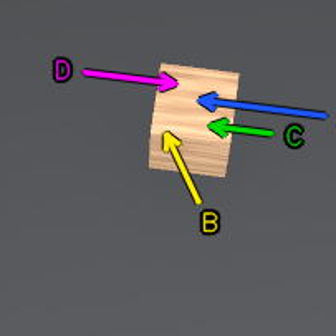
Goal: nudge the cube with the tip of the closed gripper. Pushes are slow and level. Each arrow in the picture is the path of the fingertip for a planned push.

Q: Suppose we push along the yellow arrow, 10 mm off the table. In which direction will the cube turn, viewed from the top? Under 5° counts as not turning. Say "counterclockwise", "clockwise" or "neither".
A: clockwise

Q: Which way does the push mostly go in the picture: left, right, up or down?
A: up

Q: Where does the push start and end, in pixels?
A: From [198, 201] to [166, 134]
